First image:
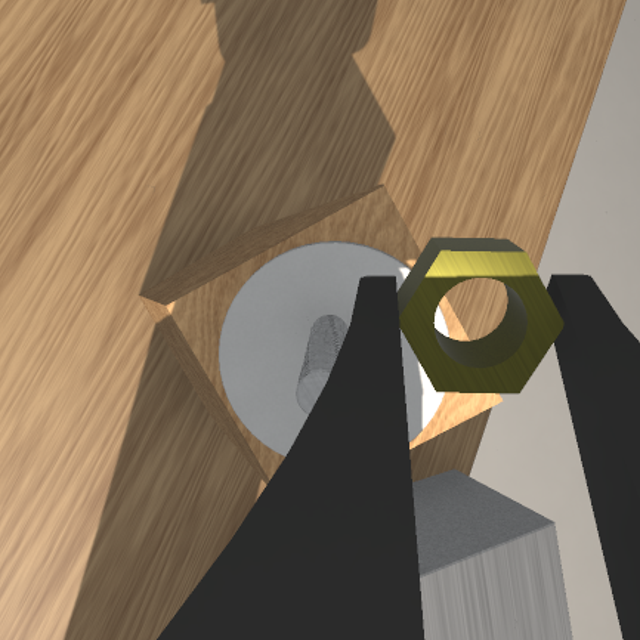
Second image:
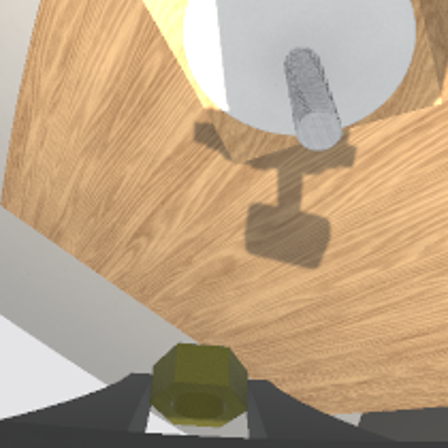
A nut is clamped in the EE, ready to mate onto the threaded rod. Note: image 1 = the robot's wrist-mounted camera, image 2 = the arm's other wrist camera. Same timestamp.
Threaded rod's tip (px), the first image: [320, 395]
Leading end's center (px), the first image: [466, 301]
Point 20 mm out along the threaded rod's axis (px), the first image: [312, 449]
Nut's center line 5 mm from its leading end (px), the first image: [474, 313]
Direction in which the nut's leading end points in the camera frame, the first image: [0.01, -0.11, 0.99]
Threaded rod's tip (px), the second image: [319, 132]
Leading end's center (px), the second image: [201, 367]
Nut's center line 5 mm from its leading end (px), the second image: [199, 390]
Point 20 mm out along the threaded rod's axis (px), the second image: [332, 189]
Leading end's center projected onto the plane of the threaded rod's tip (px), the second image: [209, 230]
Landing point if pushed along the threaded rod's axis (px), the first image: [428, 243]
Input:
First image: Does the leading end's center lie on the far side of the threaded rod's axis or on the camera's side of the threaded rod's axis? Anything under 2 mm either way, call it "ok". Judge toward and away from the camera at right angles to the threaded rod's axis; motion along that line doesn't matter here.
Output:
Camera's side
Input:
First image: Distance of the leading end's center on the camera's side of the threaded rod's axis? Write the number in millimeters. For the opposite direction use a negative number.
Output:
28.4
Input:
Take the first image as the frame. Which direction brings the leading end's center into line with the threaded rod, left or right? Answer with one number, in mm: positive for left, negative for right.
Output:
23.3
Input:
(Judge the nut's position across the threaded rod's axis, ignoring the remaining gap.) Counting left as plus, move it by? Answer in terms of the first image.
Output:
23.3 mm
